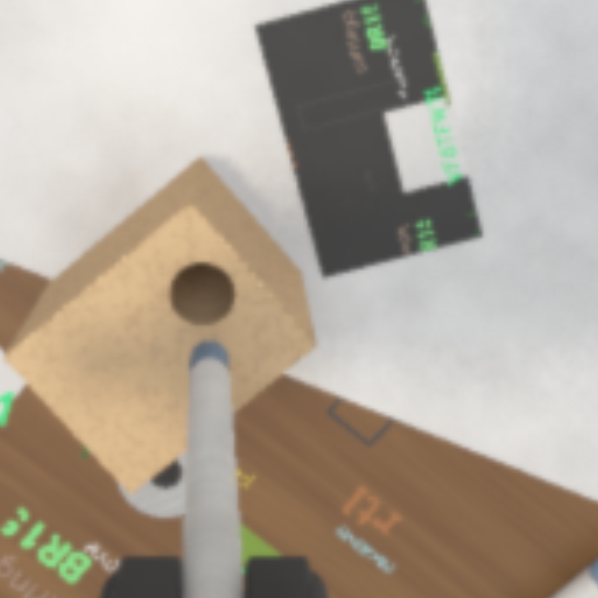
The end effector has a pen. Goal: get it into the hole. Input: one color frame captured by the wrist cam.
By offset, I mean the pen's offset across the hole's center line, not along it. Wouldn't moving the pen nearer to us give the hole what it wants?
Yes
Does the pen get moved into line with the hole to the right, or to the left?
left
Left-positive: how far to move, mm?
3.3 mm
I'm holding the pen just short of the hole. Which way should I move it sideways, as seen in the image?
Left.
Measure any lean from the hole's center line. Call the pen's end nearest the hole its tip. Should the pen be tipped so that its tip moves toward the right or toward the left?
Its tip should move toward the right.
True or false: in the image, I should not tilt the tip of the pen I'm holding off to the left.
True
